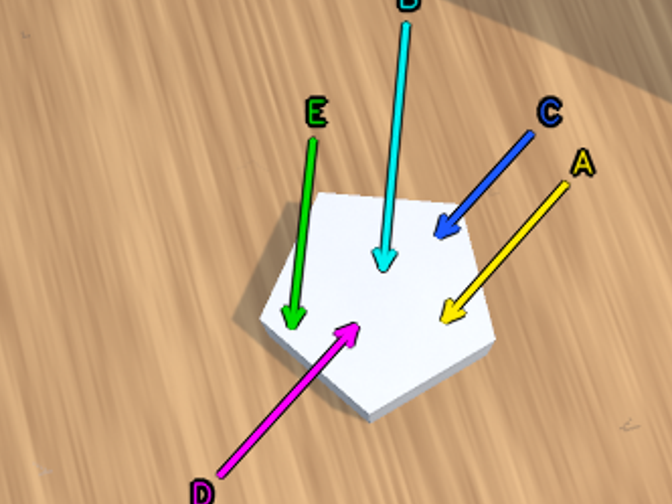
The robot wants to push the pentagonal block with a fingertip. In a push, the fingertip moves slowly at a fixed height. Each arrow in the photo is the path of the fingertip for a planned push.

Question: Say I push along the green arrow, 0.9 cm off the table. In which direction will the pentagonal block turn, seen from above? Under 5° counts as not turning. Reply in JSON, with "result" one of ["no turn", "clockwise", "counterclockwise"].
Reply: {"result": "counterclockwise"}
